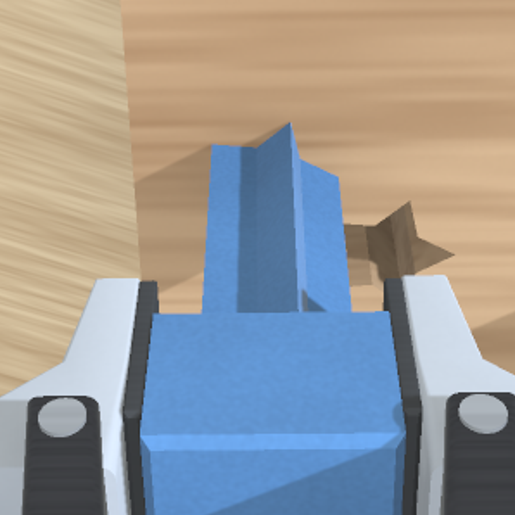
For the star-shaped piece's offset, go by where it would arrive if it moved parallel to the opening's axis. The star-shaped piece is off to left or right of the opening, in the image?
Left
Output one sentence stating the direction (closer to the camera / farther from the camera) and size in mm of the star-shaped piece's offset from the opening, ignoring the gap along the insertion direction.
The star-shaped piece is 15.7 mm closer to the camera.
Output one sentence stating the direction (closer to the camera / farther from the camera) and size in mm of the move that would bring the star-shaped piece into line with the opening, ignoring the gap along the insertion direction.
Move it 15.7 mm farther from the camera.
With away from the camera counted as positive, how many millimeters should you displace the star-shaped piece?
15.7 mm
